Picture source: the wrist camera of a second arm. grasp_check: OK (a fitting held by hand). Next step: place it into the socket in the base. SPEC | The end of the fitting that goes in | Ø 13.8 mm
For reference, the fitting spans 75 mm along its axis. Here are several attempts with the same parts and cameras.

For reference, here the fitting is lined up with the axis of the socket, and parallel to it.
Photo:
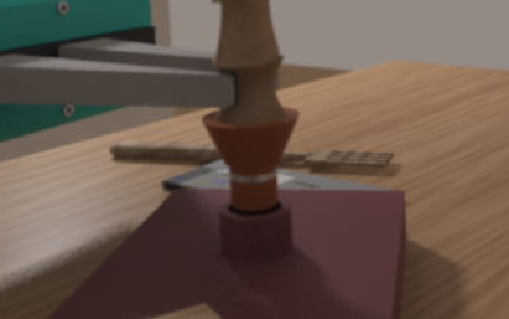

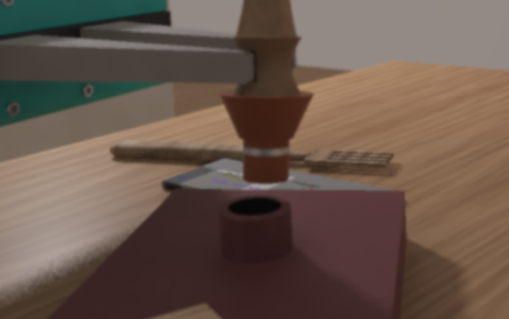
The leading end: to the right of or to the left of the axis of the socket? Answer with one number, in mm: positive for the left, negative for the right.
-3.5
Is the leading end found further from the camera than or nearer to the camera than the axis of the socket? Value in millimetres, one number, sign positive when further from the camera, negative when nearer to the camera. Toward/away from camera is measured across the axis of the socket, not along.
5.0
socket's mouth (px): (254, 206)
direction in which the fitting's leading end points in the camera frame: [-0.01, 1.00, -0.07]
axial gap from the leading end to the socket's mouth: 6.0 mm

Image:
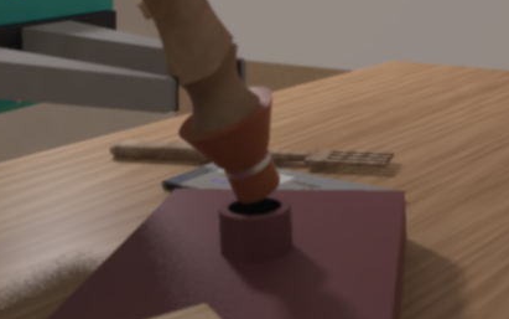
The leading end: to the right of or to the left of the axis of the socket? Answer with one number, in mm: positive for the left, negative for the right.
-1.3
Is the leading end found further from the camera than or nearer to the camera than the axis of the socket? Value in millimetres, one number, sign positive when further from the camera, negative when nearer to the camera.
-1.1
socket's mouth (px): (254, 206)
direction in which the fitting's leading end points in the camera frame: [0.36, 0.91, 0.21]
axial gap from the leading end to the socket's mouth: 5.2 mm
